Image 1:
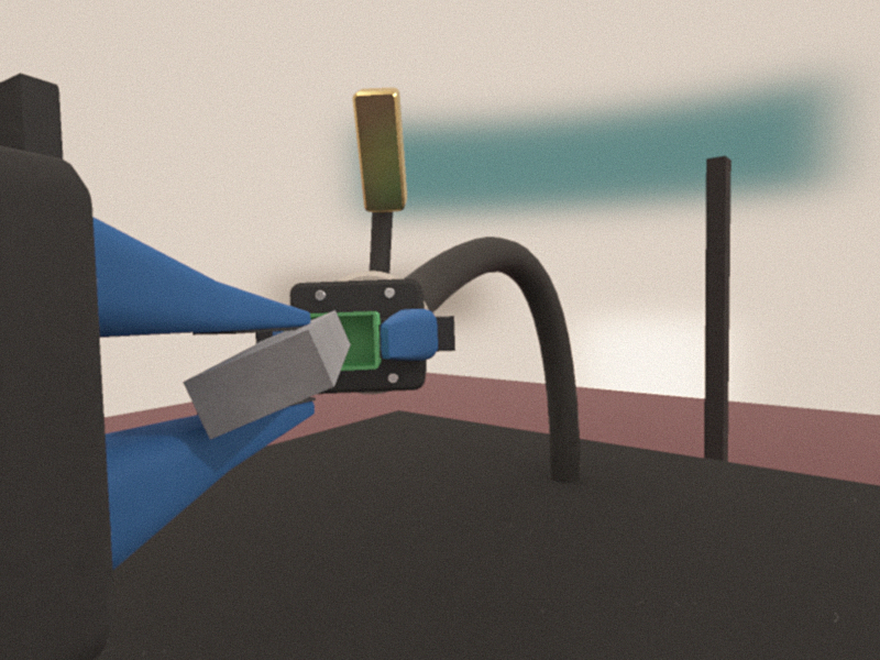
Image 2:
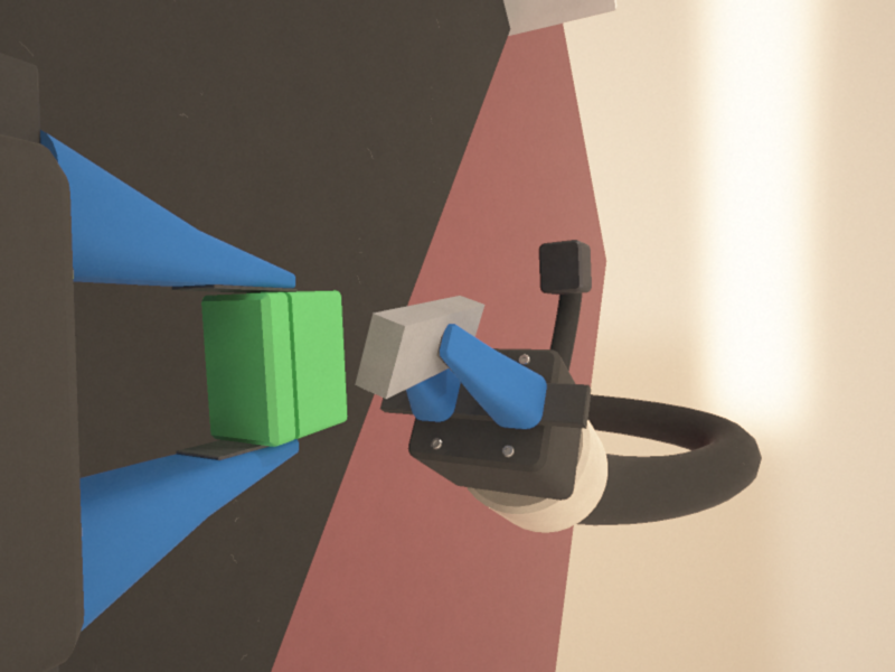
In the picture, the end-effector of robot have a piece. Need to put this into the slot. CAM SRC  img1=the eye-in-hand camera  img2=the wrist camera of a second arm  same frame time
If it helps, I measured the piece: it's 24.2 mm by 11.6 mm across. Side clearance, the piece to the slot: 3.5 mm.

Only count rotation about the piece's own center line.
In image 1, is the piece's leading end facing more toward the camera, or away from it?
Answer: Away
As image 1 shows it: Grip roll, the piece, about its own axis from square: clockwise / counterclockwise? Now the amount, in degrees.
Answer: Counterclockwise, 20.7°
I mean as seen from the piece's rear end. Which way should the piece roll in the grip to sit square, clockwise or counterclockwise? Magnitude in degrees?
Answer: Clockwise, 20.7°
